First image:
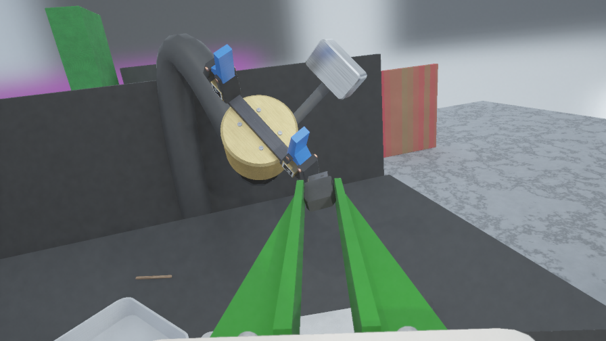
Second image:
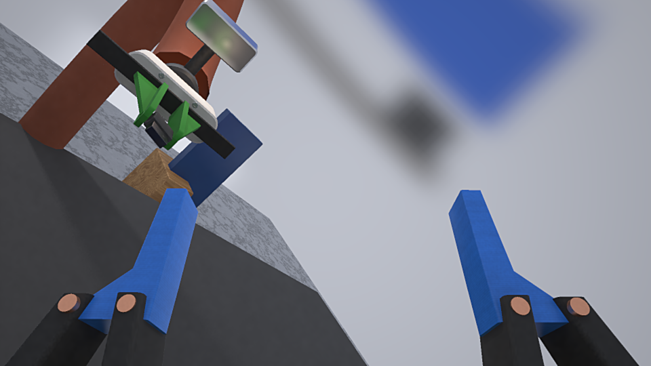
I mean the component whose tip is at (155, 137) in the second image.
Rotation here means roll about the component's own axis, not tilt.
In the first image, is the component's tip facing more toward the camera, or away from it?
Away
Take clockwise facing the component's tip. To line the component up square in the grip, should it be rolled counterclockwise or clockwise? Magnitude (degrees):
Counterclockwise, 14°
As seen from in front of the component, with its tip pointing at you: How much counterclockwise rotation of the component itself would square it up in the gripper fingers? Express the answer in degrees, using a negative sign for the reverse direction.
14
